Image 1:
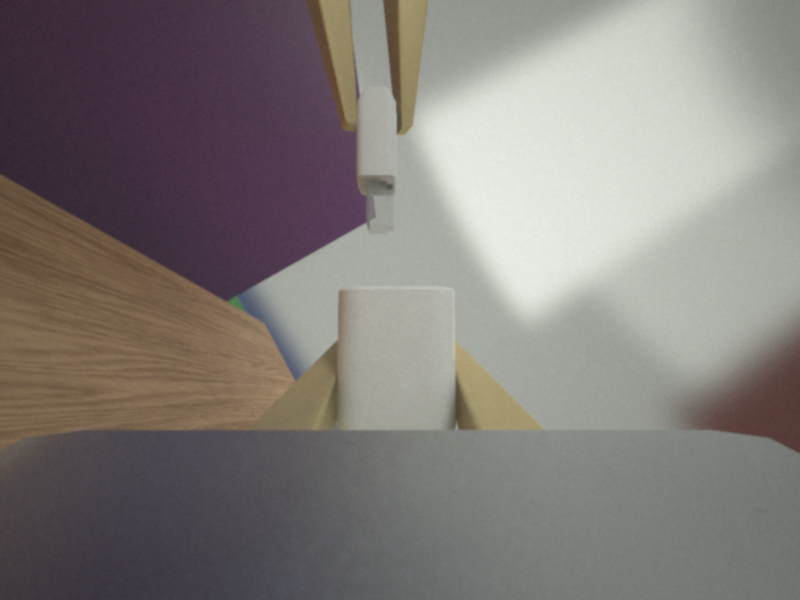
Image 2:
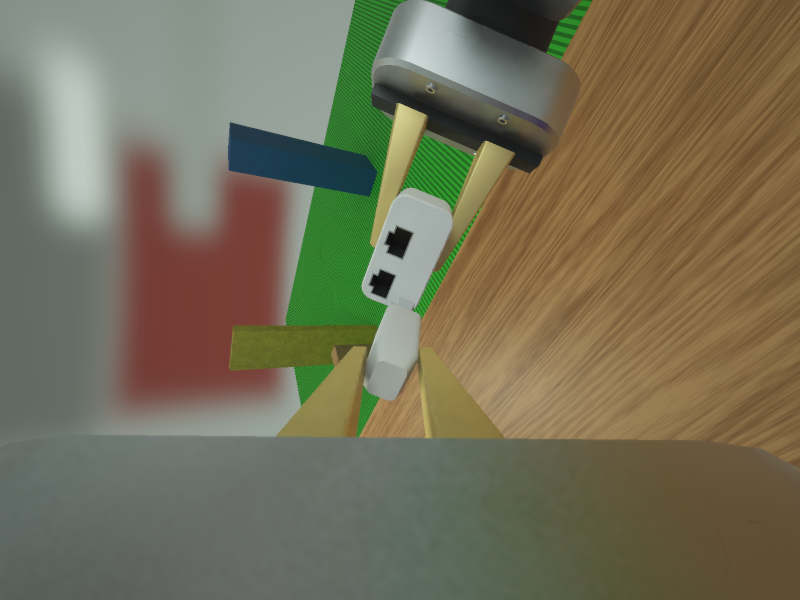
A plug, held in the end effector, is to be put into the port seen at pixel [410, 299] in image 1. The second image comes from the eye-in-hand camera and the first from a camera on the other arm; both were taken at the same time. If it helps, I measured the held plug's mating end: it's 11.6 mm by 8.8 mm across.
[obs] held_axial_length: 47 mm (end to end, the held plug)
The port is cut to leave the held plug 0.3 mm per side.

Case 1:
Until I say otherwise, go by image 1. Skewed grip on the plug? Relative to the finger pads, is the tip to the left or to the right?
Left
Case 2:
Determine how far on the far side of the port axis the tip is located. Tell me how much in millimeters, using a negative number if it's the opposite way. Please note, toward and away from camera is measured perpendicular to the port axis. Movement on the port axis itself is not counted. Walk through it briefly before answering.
Image 1: tip at x=377, y=229, port at x=410, y=299
Image 2: tip at x=401, y=311, port at x=383, y=284
Let g be the gap along the axis, d the offset away from image 1's camera, and s the offset to the right in image 1
s ≈ -11.2 mm
In image 1 it looks 23.9 mm out along the axis: 1.0 g - 0.07 d = 23.9
In image 2 it looks 7.1 mm out along the axis: 0.37 g + 0.93 d + 0.03 s = 7.1
Solving: g = 23.8 mm, d = -1.5 mm
Answer: -1.5
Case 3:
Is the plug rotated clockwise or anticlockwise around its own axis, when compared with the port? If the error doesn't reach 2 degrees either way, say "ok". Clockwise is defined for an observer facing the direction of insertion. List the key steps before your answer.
Across its tip, its midline runs from x=364, y=229 to x=390, y=229
Matched to the port, that would run from x=364, y=229 to x=390, y=229
So it's rolled about 0°
Answer: ok
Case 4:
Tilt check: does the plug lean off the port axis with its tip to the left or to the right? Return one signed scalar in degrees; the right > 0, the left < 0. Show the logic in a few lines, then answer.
Tip at x=377, y=229
30 mm back along its center line: x=377, y=145
If it were straight, that would be at x=377, y=145
The difference has a component of 0.5 px to the left
At about 2.86 px/mm, that's 0.5 / 2.86 = 0.2 mm
Its tail end leans asin(0.2 / 30) = 0° that way
Answer: 0
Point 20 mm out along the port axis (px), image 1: x=409, y=241
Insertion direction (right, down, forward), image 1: [0.00, 1.00, -0.07]
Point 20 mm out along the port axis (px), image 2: x=376, y=300
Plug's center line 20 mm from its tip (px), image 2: x=396, y=334
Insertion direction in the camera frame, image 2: [0.11, -0.38, 0.92]
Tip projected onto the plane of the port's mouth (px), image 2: x=406, y=290
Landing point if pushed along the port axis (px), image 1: x=377, y=298
